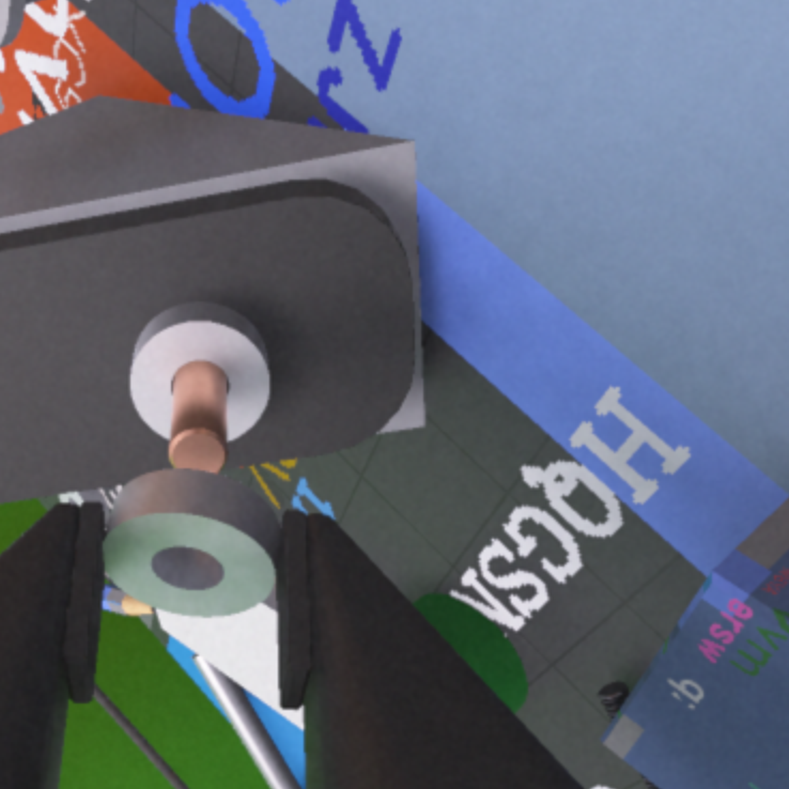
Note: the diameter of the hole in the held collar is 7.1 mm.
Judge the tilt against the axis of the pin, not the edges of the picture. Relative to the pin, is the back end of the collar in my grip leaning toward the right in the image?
No
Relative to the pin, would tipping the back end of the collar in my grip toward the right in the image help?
Yes
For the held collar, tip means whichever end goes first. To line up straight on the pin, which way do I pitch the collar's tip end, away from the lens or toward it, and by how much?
Away from the lens, 14°
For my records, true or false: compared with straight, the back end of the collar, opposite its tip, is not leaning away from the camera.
False
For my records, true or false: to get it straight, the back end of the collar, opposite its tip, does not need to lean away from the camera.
True
